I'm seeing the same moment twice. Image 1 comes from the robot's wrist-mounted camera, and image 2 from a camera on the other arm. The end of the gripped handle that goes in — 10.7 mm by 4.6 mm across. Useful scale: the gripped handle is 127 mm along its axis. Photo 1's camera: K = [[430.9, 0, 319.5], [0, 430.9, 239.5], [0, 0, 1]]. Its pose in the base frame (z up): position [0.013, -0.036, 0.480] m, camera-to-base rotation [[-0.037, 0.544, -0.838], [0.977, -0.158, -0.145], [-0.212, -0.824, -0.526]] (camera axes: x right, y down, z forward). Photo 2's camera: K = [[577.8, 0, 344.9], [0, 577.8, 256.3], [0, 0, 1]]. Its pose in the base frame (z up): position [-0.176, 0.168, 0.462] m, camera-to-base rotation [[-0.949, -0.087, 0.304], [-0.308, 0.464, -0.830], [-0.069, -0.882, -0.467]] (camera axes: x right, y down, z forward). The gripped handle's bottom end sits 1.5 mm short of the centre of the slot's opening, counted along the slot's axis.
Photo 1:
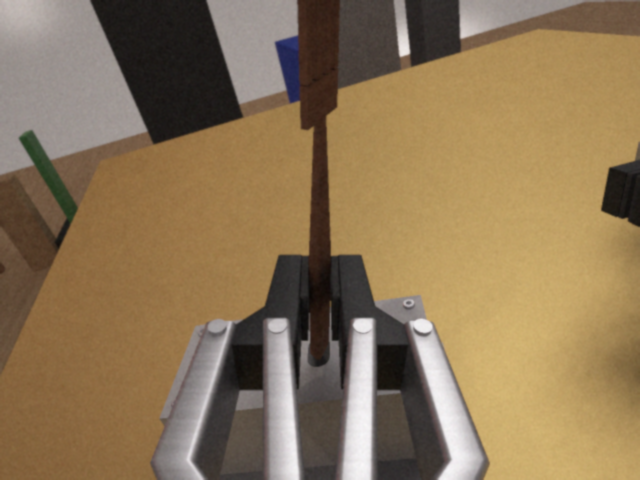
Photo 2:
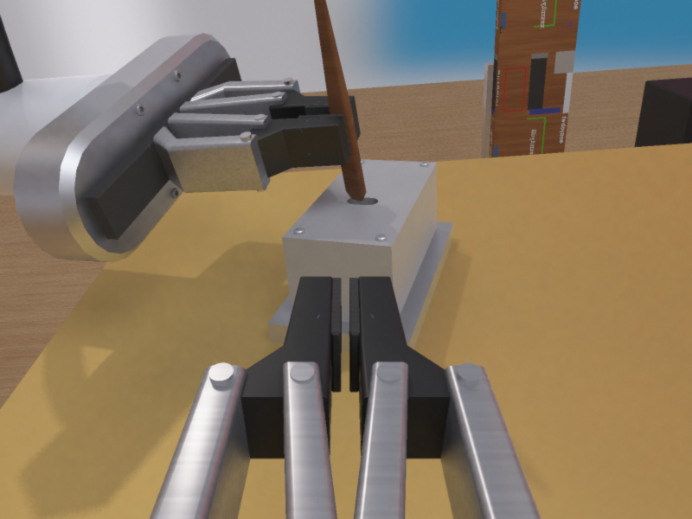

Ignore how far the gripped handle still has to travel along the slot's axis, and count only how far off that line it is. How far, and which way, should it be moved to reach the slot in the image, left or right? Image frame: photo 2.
2.3 mm right
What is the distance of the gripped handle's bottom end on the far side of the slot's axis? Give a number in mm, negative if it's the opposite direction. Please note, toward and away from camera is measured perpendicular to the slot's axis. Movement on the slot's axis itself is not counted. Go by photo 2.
-0.1
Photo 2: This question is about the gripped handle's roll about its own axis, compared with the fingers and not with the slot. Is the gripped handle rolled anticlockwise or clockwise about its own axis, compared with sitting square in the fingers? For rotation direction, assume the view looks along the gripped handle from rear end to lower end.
clockwise
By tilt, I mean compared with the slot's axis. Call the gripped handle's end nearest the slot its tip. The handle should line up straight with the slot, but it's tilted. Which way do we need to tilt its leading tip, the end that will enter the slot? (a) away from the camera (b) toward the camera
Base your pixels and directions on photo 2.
b
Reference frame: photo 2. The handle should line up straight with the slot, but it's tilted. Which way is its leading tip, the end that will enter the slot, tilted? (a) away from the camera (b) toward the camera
a
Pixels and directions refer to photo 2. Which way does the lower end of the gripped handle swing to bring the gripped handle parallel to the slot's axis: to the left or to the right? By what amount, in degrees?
left, 6°
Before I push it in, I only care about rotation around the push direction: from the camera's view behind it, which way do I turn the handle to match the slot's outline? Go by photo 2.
Counterclockwise
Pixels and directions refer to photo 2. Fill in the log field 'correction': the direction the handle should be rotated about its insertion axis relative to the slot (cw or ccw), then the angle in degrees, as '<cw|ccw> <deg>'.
ccw 22
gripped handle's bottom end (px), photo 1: (319, 353)
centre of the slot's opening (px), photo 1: (318, 351)
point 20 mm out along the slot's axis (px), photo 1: (306, 312)
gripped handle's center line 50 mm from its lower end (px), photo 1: (320, 244)
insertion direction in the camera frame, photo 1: [0.21, 0.82, 0.53]
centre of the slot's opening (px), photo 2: (362, 201)
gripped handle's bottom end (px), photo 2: (357, 198)
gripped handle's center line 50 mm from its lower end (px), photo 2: (337, 96)
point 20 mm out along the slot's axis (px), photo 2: (360, 159)
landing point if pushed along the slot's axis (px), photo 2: (357, 201)
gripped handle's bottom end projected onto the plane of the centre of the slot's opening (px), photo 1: (320, 355)
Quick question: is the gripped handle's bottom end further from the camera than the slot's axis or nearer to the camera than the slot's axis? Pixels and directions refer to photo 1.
nearer
